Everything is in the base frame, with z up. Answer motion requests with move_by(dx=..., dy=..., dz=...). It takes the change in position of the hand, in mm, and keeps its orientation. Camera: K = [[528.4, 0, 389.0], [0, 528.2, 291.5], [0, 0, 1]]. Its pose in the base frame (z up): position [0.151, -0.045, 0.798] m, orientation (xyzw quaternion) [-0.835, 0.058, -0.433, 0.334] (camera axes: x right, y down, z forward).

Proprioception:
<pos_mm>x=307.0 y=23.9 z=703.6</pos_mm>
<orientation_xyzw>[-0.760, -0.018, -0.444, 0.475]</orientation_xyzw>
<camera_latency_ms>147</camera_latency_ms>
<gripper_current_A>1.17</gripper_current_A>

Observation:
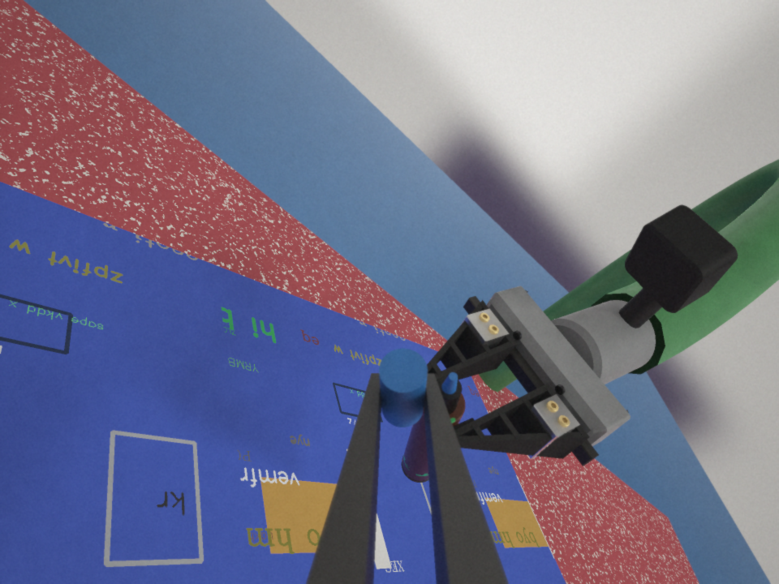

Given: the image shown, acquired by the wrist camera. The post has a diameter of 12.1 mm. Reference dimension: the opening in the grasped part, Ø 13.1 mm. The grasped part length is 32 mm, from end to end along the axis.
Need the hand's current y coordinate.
23.9 mm
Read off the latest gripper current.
1.17 A
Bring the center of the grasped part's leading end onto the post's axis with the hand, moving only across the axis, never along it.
move_by(dx=18.8, dy=6.9, dz=17.7)
